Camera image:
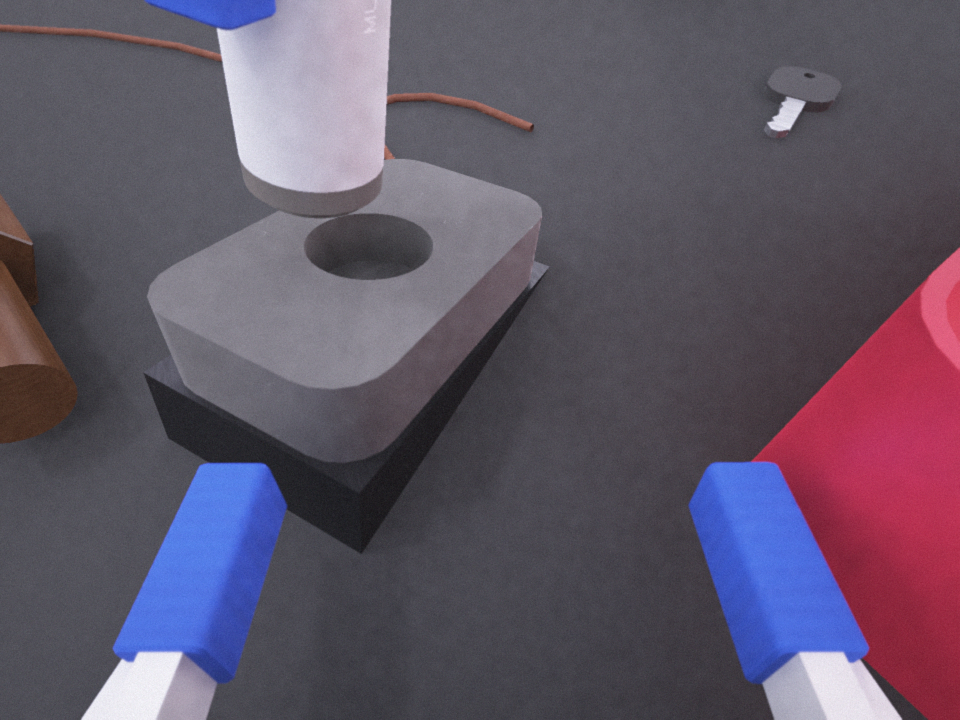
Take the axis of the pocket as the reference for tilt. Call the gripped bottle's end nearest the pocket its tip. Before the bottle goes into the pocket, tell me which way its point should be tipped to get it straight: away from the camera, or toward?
Toward
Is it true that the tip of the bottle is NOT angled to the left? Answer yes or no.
no
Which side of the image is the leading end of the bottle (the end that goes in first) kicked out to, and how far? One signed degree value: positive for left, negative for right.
3.9°
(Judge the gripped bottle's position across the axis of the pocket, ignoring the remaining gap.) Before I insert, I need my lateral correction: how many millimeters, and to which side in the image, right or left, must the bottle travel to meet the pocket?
9.4 mm, right
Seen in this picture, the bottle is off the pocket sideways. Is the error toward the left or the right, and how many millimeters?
Toward the left, 9.4 mm
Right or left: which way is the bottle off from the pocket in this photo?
It's off to the left.
